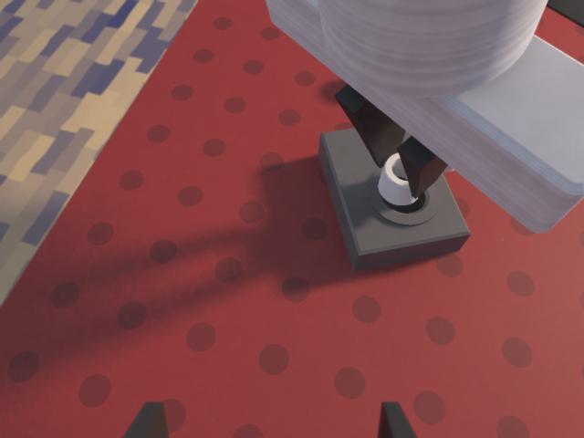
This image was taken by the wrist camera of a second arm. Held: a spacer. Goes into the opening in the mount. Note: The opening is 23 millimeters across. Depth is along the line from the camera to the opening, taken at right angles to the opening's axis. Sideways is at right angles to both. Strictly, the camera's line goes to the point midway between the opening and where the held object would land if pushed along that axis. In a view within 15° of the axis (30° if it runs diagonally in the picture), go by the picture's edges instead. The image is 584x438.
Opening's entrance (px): (404, 193)
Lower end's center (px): (399, 187)
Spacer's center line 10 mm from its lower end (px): (403, 176)
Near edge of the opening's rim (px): (398, 210)
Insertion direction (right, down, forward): [-0.01, 0.50, 0.86]
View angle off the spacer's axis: 36.6°
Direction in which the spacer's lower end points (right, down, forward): [-0.01, 0.50, 0.86]
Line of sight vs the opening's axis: 36.2°

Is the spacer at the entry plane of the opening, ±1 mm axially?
Yes
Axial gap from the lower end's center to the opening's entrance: 0 mm
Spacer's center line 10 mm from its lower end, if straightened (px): (403, 176)
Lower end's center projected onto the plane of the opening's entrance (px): (399, 187)

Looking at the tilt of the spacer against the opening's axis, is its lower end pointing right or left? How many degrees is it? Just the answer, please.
0.0°

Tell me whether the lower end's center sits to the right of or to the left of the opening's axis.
Left

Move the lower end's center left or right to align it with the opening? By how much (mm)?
4 mm right

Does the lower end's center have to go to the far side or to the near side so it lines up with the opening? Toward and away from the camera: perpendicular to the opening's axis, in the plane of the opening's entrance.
Near side

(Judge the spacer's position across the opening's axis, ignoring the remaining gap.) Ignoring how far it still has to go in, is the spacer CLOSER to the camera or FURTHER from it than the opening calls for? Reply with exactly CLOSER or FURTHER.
FURTHER
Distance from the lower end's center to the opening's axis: 4 mm
